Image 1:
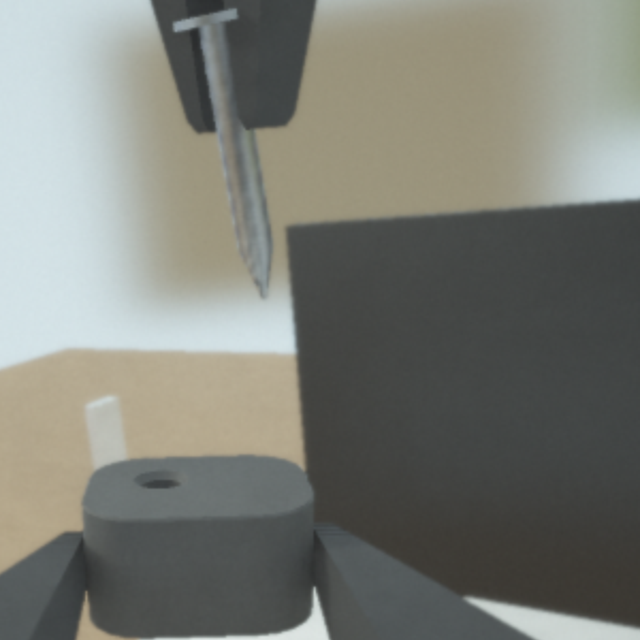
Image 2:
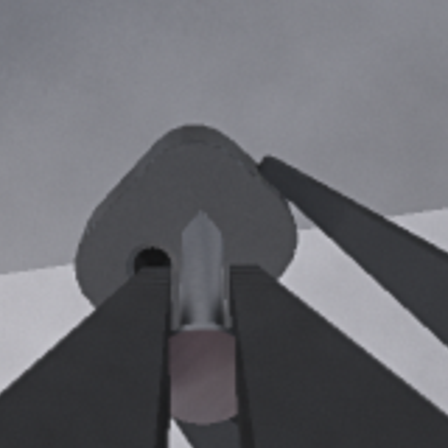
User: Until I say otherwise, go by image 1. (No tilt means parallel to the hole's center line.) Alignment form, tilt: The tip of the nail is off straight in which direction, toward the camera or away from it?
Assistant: The tip is off straight by 9° away from the camera.
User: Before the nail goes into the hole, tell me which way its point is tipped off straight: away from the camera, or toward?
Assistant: Away
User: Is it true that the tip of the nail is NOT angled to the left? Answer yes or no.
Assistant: yes
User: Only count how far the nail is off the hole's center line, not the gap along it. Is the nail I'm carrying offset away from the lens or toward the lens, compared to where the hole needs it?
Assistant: It's offset away from the lens.
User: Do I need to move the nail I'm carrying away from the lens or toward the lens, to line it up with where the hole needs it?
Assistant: I need to move it toward the lens.
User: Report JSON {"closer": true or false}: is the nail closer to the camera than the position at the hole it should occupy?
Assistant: {"closer": false}
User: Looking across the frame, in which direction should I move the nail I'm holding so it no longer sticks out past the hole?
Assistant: To the left.
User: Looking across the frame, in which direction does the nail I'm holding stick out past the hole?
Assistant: To the right.
